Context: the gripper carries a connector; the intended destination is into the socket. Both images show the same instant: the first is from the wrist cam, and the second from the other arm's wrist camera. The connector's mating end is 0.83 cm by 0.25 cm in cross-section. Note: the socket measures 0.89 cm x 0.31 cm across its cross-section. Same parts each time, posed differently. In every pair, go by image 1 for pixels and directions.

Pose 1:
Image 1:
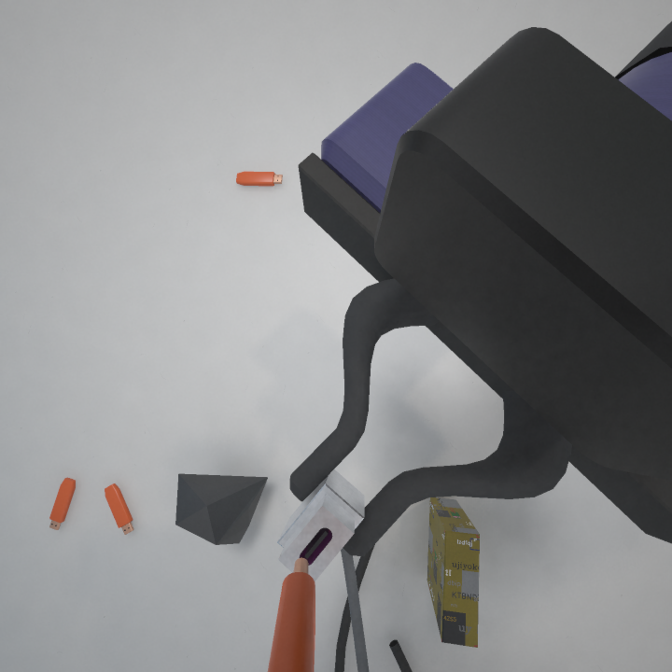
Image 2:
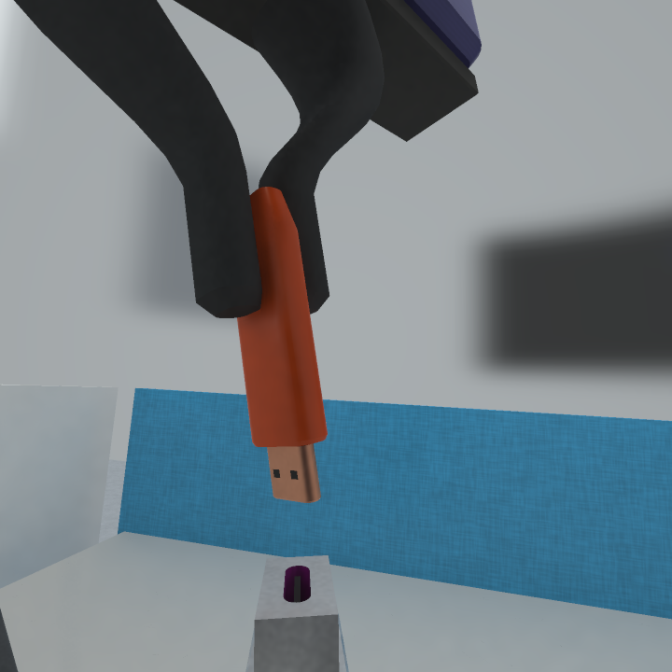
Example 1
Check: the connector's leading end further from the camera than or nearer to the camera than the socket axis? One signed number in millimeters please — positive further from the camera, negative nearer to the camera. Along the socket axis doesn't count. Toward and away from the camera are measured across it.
2.3

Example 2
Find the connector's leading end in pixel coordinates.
(301, 580)

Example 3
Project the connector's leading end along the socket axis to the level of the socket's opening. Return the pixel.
(308, 556)

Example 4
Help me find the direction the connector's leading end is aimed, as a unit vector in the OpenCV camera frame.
[-0.03, -0.01, 1.00]

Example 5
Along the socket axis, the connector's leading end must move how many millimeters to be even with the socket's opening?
8.9 mm

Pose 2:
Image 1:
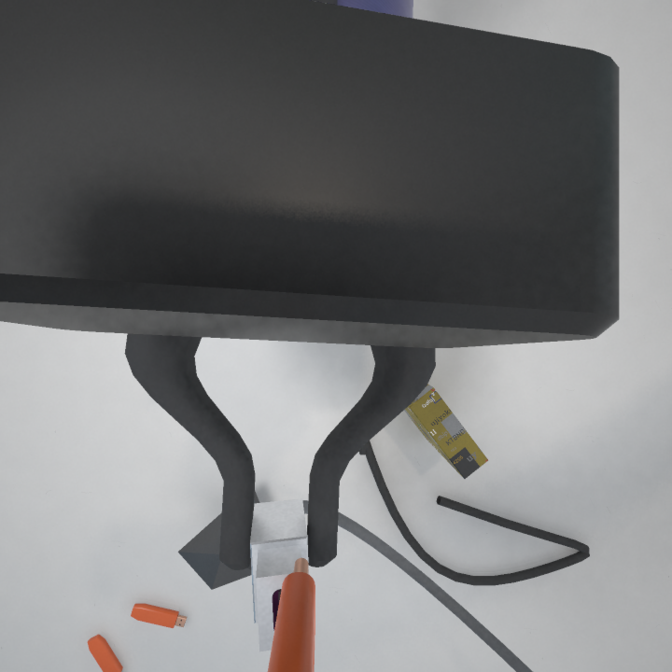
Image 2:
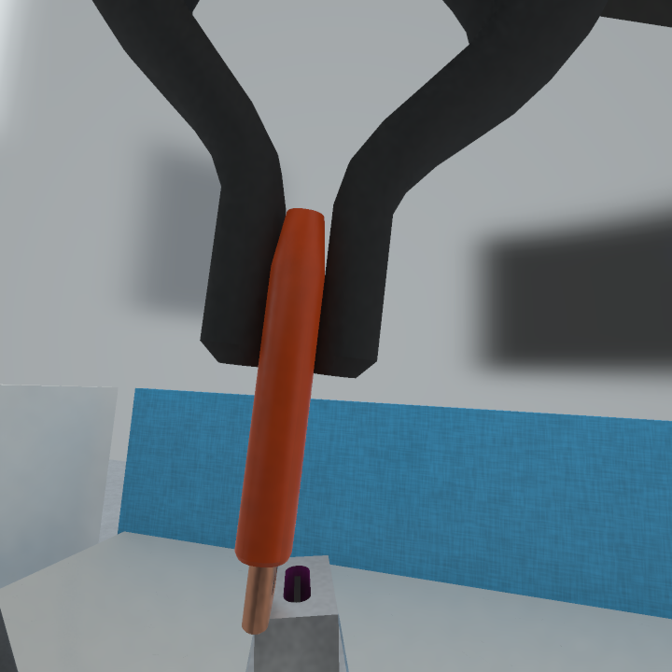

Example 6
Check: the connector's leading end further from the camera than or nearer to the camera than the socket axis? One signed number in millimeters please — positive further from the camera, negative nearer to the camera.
-5.9

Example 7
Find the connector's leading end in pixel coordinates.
(301, 580)

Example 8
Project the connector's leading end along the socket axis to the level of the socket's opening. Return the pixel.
(301, 578)

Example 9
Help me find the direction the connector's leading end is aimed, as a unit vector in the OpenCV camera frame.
[-0.03, -0.01, 1.00]

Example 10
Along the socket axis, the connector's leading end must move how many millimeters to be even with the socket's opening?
0.5 mm

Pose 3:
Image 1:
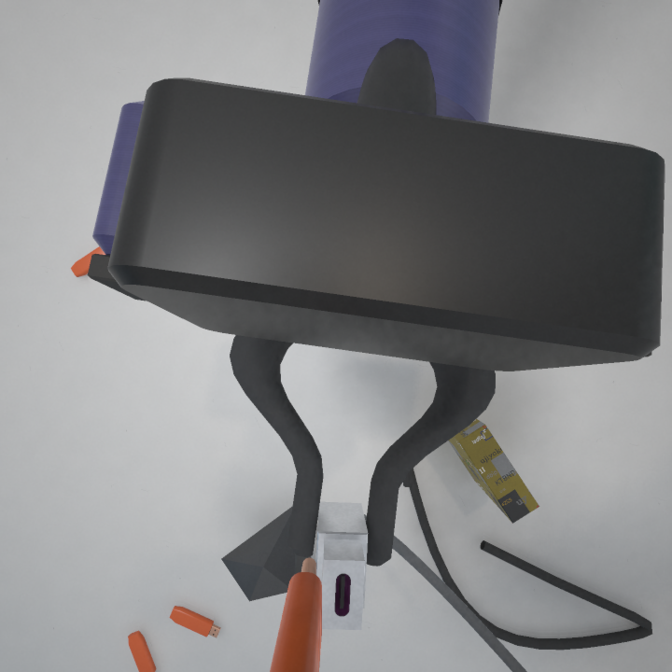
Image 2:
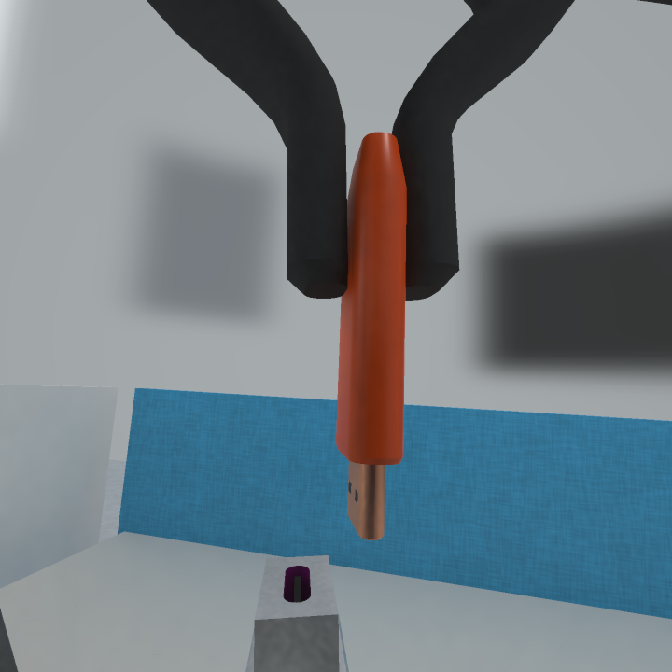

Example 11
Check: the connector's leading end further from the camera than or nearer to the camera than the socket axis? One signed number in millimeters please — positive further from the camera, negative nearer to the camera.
-8.9

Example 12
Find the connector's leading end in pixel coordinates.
(309, 579)

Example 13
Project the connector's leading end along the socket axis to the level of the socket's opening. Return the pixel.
(311, 552)

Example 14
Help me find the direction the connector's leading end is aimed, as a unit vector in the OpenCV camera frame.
[0.02, -0.01, 1.00]

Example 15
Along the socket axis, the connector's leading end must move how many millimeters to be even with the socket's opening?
8.8 mm

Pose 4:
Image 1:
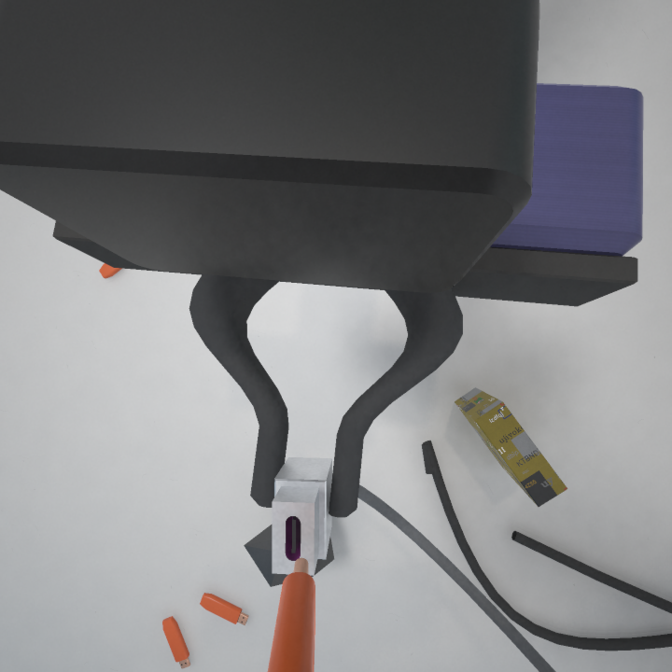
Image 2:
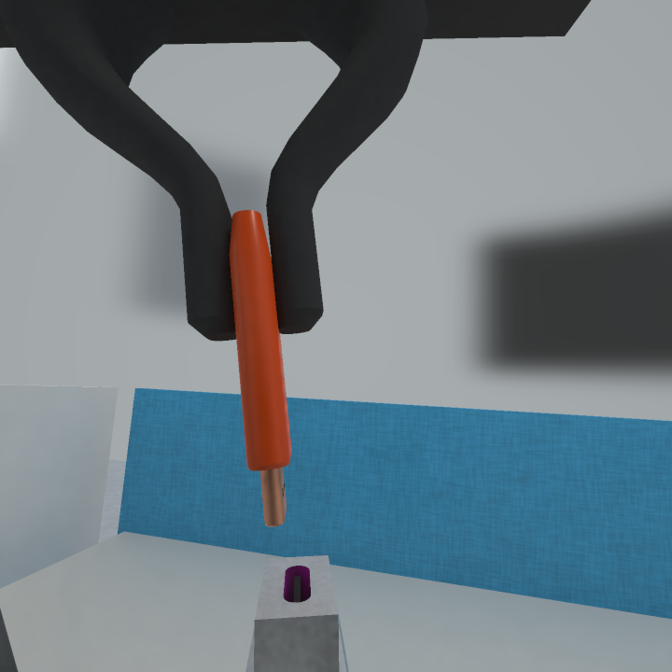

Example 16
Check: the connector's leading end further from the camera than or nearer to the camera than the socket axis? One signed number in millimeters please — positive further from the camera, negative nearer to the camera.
3.1

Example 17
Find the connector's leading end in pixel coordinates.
(301, 580)

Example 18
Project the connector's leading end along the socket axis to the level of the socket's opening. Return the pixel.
(306, 560)

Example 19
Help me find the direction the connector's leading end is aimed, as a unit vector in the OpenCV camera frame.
[-0.03, -0.01, 1.00]

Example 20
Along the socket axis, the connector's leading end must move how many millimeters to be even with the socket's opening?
6.2 mm

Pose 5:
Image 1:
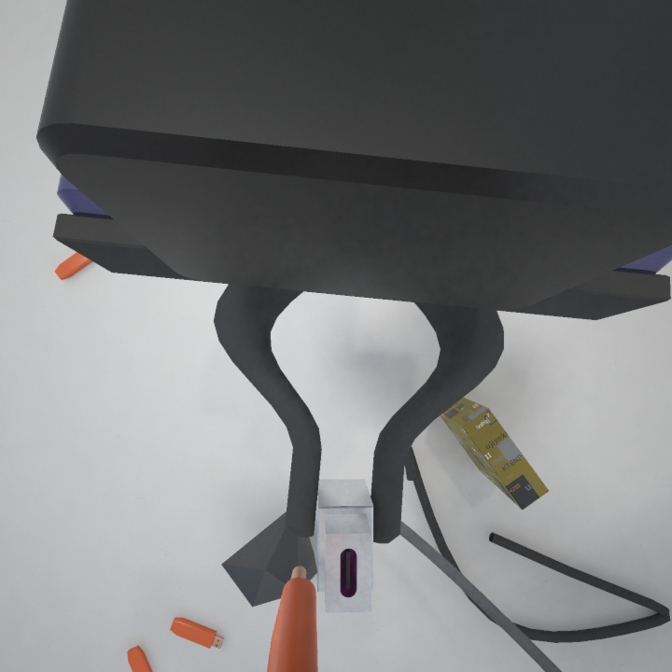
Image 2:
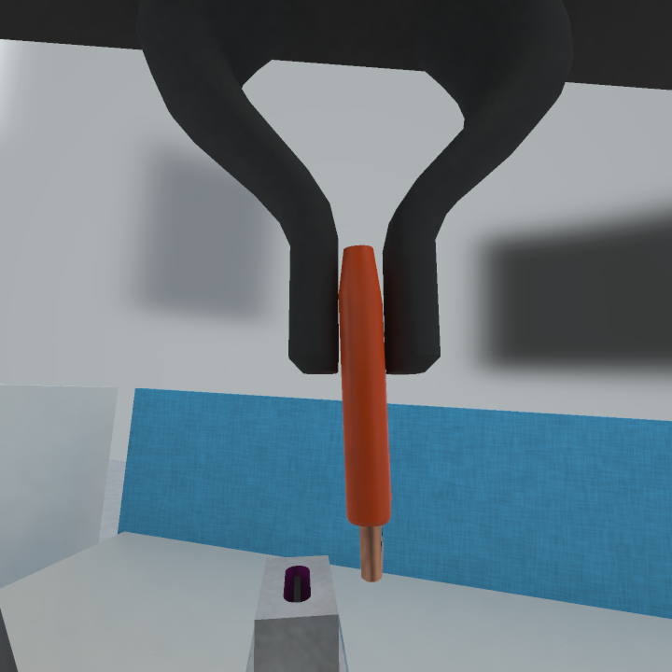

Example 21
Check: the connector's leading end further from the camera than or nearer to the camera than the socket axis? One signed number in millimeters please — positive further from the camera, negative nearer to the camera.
2.3

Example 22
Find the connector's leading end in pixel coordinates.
(295, 588)

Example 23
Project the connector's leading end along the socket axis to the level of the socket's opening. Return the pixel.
(295, 587)

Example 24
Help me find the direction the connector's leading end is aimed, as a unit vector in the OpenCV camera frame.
[-0.07, 0.05, 1.00]

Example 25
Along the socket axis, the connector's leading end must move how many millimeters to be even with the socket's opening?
0.3 mm
